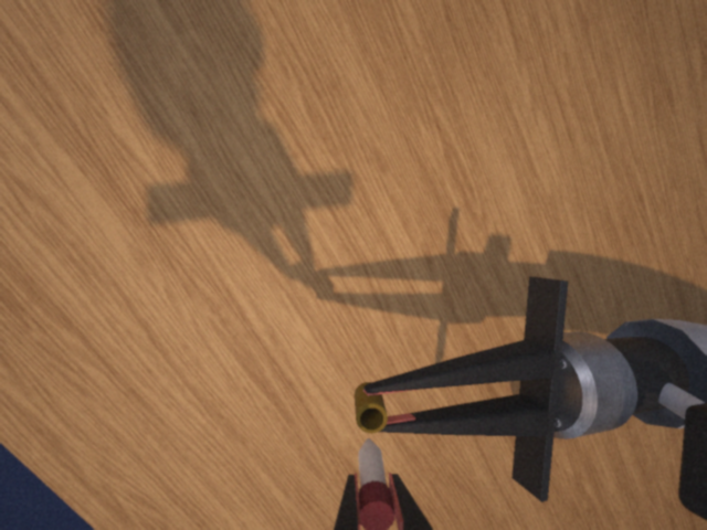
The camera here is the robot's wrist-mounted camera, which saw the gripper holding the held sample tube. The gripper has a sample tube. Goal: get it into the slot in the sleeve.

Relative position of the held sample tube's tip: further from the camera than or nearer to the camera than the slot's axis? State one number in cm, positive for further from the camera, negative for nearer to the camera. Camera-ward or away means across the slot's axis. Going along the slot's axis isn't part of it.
+0.48

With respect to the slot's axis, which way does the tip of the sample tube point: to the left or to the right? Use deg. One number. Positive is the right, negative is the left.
+1

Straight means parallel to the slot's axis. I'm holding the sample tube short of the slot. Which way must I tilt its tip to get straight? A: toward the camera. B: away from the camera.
B

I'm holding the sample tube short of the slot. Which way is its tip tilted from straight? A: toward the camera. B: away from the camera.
A

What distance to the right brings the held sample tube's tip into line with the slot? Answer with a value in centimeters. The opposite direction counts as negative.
+0.28

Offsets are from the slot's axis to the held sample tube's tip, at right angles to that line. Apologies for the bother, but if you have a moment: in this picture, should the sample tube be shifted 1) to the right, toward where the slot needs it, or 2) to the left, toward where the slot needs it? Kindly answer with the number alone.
1

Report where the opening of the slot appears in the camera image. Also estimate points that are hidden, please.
(371, 419)

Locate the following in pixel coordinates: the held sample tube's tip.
(368, 440)

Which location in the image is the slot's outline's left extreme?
(360, 420)

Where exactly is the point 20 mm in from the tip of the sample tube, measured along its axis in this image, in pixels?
(372, 475)

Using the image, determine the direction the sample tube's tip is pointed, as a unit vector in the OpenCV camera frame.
[-0.03, -0.17, 0.99]

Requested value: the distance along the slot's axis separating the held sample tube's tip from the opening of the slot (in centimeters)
0.84

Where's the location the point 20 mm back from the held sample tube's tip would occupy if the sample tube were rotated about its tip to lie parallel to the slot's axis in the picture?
(372, 472)

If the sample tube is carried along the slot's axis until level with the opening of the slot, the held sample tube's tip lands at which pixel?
(367, 429)
